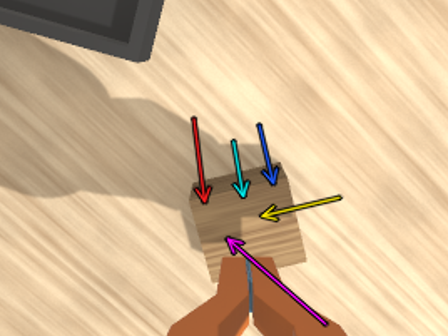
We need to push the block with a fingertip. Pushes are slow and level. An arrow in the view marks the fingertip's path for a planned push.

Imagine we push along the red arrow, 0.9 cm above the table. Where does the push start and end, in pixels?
From (193, 118) to (204, 201)

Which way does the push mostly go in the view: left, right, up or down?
down

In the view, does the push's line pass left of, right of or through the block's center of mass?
Left of it

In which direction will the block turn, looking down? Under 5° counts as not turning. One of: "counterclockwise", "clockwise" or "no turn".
counterclockwise
